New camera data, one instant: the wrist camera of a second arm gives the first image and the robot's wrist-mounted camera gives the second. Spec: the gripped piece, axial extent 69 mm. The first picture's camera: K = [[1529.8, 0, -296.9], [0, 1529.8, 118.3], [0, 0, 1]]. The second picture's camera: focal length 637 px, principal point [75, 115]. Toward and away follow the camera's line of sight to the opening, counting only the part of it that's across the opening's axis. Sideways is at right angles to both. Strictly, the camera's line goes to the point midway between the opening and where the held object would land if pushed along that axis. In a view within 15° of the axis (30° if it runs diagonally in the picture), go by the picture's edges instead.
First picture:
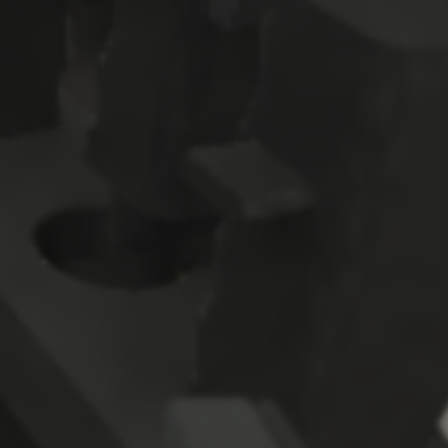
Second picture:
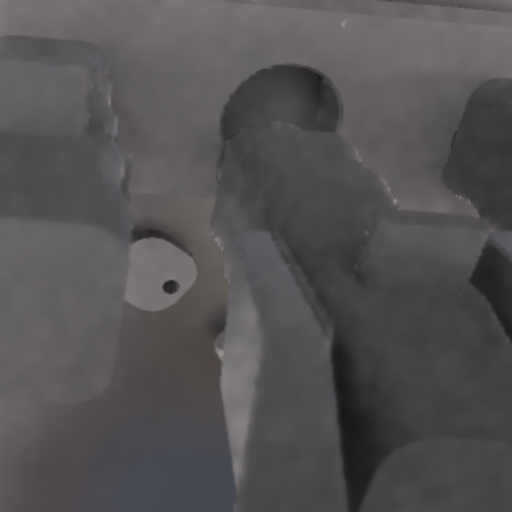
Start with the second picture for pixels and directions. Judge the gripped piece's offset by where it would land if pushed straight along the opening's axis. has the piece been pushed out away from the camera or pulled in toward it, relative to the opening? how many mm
pushed out away from the camera, 5.1 mm
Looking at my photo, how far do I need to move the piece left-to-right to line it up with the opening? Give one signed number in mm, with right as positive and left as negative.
+6.8 mm
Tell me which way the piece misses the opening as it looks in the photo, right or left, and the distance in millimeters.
Left, 6.8 millimeters
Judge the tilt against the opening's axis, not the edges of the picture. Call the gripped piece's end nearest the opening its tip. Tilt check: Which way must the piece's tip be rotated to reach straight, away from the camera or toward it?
The tip must be rotated 2° away from the camera.
